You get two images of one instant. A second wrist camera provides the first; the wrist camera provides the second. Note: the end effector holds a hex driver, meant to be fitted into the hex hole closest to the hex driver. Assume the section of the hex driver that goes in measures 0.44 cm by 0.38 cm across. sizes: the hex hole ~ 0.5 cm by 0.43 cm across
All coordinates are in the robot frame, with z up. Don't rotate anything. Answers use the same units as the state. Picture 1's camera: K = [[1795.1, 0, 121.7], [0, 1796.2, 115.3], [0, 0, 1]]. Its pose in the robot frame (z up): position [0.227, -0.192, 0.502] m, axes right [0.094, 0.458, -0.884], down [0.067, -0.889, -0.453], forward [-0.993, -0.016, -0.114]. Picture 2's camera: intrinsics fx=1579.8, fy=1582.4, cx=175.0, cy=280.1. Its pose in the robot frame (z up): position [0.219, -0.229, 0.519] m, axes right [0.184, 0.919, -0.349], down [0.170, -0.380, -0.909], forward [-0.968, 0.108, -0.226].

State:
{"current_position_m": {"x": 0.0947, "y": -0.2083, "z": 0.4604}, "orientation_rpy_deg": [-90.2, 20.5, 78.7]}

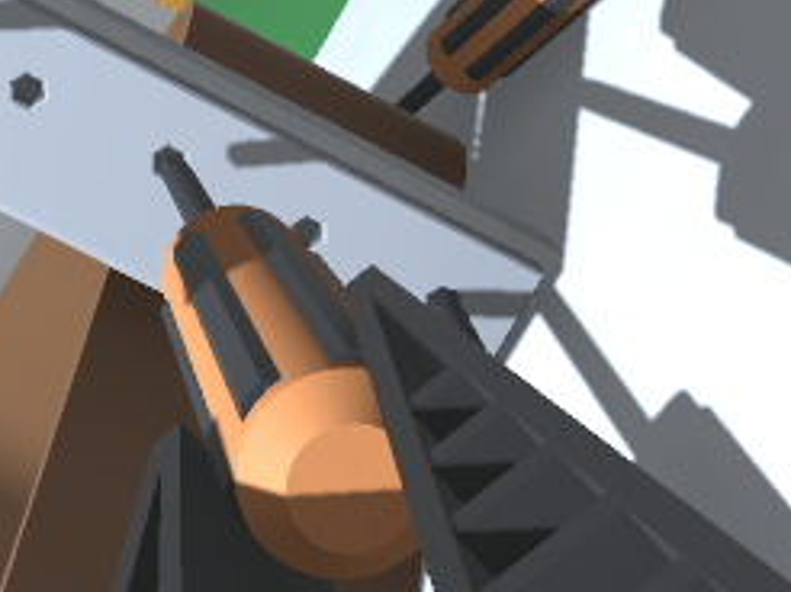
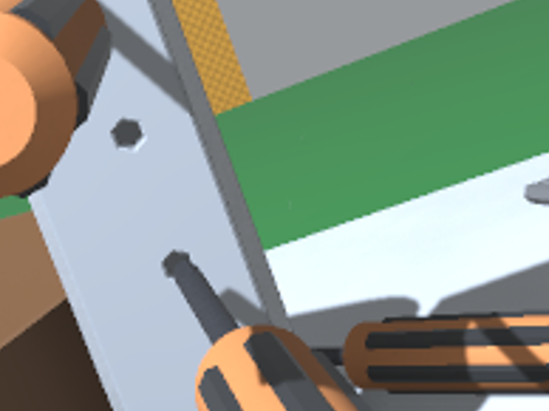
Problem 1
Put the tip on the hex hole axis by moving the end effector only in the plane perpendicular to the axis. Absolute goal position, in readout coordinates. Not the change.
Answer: {"x": 0.0945, "y": -0.2095, "z": 0.4601}
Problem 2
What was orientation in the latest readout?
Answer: [-90.2, 20.5, 78.7]
